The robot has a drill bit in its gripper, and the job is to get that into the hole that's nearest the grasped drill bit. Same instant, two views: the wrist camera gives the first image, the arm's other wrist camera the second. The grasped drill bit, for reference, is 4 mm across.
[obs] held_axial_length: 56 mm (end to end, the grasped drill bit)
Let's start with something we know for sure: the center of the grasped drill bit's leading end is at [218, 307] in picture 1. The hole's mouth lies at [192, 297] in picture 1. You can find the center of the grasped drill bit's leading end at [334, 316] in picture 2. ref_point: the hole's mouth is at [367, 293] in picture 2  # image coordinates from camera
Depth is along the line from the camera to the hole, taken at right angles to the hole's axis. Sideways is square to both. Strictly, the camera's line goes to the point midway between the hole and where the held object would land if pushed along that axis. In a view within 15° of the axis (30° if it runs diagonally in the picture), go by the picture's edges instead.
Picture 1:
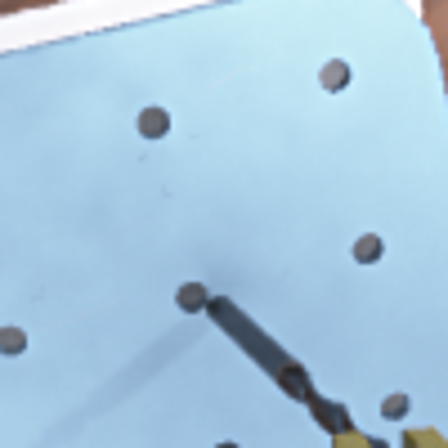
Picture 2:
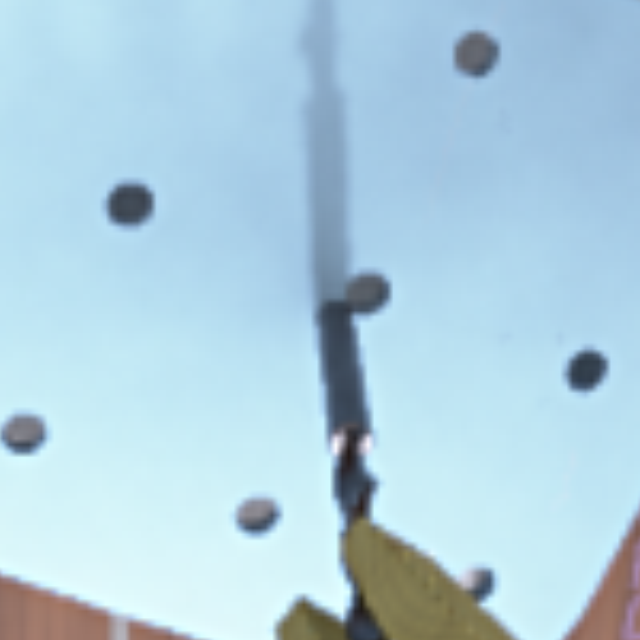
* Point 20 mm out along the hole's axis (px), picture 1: [218, 348]
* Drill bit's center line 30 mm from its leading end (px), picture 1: [308, 392]
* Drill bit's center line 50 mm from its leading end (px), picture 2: [371, 611]
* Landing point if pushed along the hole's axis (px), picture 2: [333, 315]
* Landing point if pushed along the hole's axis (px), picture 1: [218, 306]

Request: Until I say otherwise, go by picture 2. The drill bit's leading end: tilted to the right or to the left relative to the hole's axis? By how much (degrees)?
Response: Right, 7°

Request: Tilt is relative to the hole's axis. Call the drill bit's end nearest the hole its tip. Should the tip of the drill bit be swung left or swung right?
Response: It should be swung left.

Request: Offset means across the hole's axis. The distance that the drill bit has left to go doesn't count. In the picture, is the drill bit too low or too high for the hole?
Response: It's too low in the picture.

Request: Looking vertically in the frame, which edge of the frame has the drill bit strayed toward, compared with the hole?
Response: The bottom edge

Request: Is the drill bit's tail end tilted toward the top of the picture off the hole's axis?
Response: No

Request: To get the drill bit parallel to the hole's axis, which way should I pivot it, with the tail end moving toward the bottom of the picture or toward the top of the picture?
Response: Up

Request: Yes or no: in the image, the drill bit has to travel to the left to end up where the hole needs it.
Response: No
